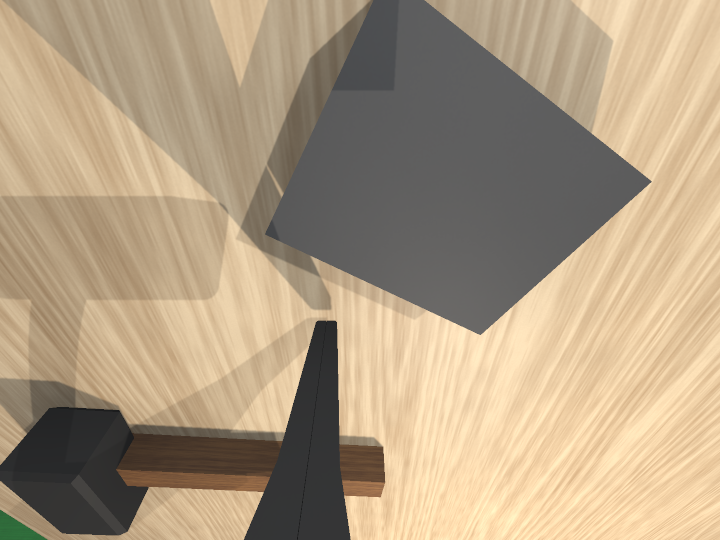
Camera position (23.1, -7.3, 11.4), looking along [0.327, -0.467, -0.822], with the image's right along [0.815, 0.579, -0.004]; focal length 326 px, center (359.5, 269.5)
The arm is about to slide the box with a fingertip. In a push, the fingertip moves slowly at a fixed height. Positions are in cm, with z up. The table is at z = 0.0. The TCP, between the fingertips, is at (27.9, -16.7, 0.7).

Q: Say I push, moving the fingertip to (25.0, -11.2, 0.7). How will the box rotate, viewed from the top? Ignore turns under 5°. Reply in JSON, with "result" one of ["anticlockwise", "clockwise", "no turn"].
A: {"result": "clockwise"}

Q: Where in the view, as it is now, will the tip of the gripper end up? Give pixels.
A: (340, 195)

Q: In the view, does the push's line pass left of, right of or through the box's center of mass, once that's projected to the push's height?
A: Left of it
